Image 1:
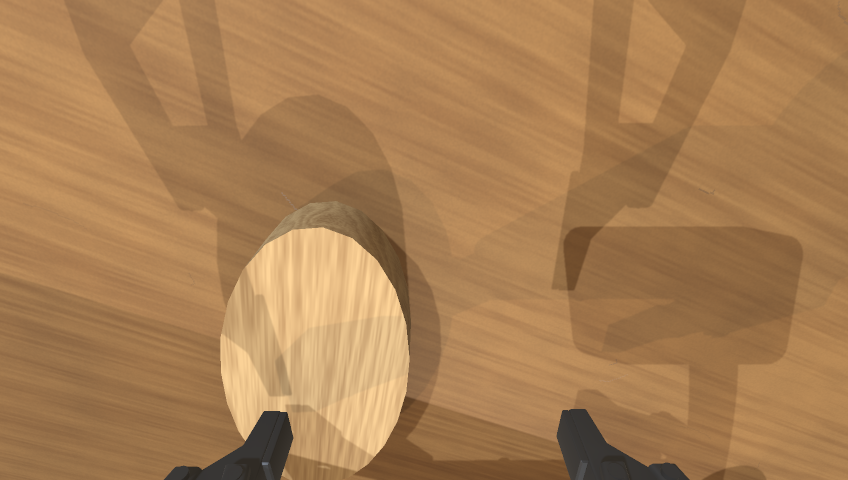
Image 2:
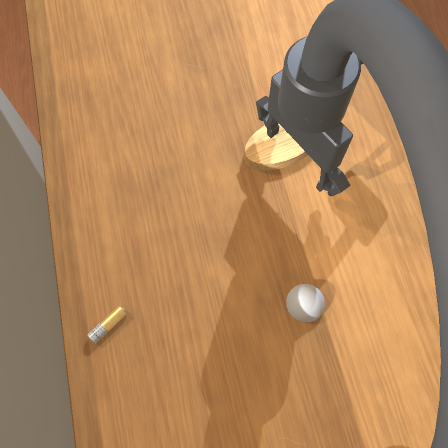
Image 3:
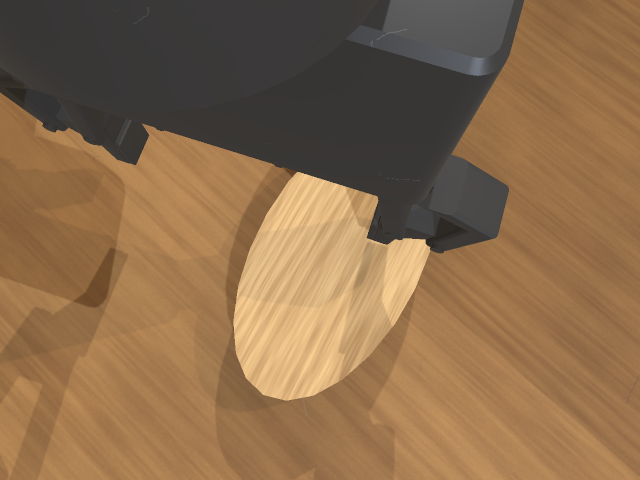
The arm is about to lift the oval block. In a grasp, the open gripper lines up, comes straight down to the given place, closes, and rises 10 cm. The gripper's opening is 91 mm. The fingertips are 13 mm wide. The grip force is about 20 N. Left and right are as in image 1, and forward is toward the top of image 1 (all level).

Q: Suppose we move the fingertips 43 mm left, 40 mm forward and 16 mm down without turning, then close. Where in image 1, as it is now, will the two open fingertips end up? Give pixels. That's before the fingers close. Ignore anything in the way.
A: (154, 300) and (431, 299)

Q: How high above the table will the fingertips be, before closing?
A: 10 mm

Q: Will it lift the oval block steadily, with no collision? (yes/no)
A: yes

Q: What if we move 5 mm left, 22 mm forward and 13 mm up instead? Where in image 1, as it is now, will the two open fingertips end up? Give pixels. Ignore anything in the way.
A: (247, 414) and (566, 412)

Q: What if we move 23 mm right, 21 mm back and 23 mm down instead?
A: (371, 408) and (589, 406)

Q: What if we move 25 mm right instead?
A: (365, 424) and (633, 422)

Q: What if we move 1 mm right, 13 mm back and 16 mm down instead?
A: (310, 410) and (543, 408)

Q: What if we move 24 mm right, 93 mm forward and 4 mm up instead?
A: (327, 157) and (735, 155)

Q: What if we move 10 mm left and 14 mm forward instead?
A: (253, 394) and (534, 393)
